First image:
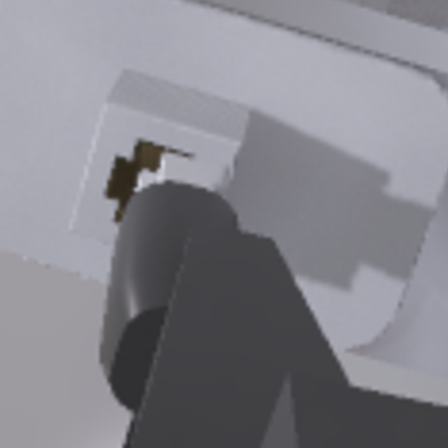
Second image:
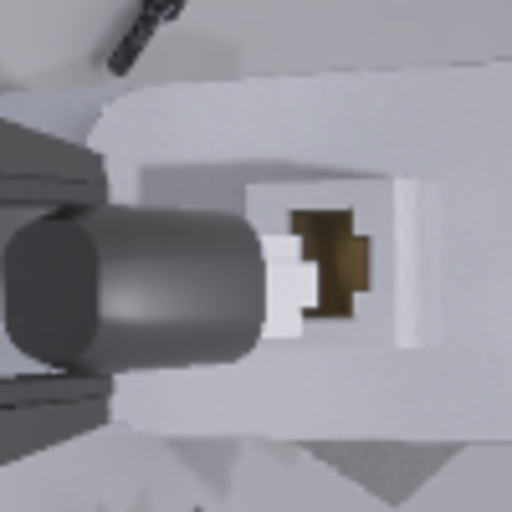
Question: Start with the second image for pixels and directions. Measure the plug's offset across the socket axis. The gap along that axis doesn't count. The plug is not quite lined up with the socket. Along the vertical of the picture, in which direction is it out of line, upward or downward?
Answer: Downward
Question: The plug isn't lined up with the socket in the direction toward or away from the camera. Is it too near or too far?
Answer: Too far
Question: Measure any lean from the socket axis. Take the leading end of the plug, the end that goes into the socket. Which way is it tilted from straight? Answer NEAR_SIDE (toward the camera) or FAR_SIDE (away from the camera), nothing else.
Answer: NEAR_SIDE
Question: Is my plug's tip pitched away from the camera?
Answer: No.
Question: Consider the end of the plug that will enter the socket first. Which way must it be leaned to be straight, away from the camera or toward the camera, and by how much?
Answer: Away from the camera, 6°
